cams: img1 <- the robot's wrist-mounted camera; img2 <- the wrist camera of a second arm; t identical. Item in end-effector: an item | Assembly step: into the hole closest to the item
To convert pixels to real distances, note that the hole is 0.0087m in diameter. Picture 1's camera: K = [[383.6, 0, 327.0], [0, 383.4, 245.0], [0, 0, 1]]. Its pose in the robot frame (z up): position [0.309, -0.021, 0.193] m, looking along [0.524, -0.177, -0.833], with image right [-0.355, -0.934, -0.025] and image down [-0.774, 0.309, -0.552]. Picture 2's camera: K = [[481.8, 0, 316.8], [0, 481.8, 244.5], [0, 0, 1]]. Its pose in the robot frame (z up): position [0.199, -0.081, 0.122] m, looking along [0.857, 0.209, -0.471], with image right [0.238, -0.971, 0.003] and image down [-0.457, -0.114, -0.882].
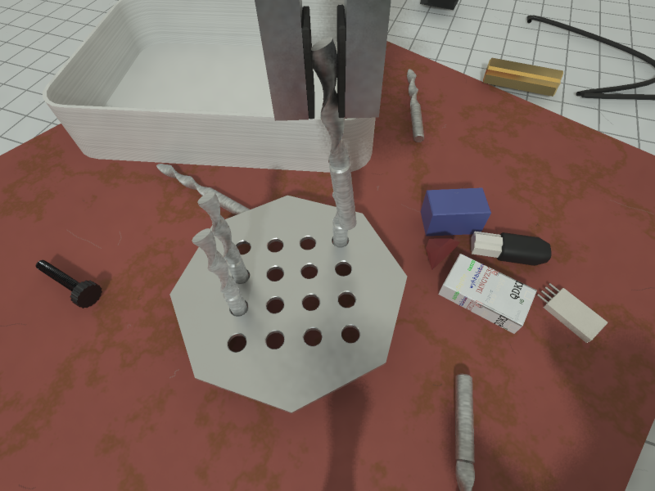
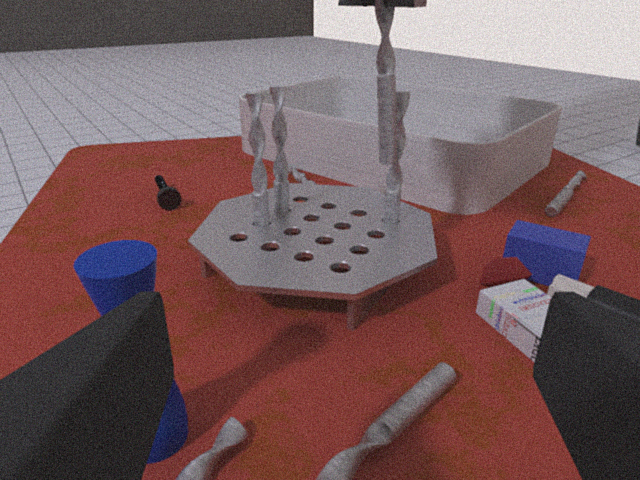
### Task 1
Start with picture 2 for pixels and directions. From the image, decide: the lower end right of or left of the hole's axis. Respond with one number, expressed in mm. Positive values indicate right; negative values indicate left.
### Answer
3.1
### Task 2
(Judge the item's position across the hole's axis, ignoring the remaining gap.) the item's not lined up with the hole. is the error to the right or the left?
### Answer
to the right
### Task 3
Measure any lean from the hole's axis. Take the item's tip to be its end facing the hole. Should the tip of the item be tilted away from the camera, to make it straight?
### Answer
Yes
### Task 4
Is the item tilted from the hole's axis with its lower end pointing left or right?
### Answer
right
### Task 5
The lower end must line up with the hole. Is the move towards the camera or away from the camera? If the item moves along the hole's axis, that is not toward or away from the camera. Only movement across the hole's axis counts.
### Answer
towards
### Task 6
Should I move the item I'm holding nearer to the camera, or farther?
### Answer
I should move it nearer.
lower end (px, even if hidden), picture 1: (348, 224)
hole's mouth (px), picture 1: (343, 268)
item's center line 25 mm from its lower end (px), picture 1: (342, 186)
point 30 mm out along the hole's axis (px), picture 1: (344, 235)
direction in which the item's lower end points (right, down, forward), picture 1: [0.13, 0.55, 0.82]
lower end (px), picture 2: (388, 163)
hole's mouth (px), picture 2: (376, 233)
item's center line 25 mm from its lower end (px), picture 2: (386, 104)
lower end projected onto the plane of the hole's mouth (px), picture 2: (382, 232)
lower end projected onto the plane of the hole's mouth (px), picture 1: (346, 262)
